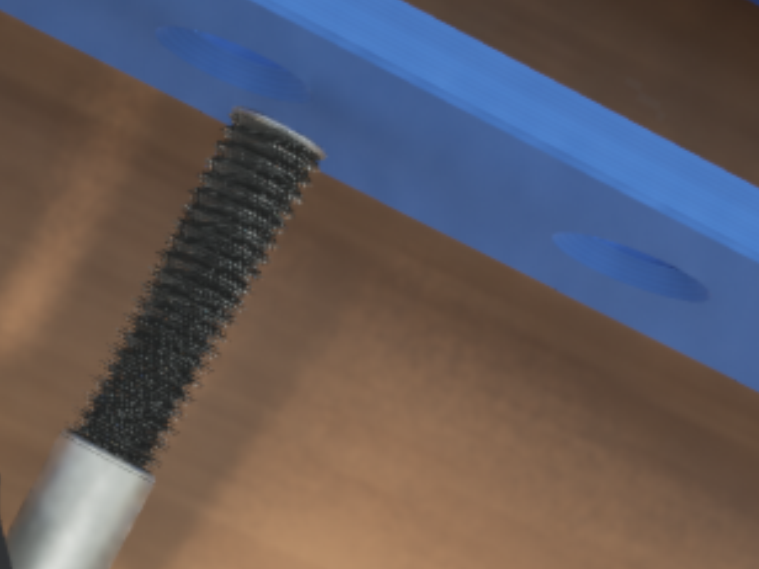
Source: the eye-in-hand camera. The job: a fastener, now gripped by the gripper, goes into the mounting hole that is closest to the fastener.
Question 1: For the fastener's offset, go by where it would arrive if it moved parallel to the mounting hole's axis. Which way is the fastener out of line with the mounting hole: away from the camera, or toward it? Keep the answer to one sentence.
It is out of line toward the camera.

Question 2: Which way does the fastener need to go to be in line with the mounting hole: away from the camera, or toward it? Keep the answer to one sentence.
It needs to go away from the camera.

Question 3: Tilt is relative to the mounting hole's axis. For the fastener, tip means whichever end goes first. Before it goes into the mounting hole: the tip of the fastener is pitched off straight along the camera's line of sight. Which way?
Toward the lens

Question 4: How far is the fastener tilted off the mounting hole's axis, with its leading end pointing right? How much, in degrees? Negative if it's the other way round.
4

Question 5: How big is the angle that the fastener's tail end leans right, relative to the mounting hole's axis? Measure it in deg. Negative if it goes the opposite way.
-4

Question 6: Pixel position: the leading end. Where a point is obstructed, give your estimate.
[281, 129]

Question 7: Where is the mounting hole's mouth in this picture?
[233, 64]

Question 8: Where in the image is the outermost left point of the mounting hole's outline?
[177, 41]

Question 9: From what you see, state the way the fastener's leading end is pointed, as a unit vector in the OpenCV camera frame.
[0.47, -0.88, 0.07]

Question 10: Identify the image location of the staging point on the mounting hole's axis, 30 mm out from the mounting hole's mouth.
[16, 559]

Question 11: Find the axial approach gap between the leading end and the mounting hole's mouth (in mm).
2.9

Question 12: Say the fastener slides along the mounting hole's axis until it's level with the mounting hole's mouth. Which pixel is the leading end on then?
[301, 82]

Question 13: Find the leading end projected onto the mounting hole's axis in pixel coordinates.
[213, 110]
